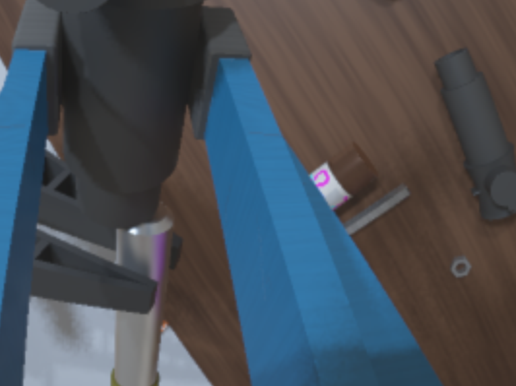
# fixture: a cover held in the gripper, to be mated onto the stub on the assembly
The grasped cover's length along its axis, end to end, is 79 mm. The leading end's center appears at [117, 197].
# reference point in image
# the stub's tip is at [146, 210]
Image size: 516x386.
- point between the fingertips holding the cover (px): [127, 45]
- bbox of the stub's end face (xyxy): [124, 198, 167, 224]
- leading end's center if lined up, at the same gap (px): [146, 204]
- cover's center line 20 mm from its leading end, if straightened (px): [120, 114]
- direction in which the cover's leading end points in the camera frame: [-0.10, 0.80, 0.59]
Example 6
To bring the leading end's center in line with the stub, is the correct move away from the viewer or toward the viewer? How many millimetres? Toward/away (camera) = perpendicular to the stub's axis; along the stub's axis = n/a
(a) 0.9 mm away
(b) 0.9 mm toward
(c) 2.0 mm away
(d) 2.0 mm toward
d
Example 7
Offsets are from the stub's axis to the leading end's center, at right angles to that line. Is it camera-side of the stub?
No.
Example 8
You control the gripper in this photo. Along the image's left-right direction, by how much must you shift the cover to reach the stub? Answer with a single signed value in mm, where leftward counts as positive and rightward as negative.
-6.1 mm
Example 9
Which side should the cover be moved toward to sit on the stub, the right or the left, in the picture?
right
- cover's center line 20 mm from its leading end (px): [123, 125]
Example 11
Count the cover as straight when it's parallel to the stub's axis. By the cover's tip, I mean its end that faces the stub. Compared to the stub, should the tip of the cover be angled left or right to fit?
Right.
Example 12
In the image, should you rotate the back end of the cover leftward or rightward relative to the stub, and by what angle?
Leftward, 2°
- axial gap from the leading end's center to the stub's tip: 1.7 mm
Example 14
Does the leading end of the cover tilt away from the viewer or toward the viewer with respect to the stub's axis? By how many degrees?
10 deg away
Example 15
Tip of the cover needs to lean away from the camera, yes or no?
No
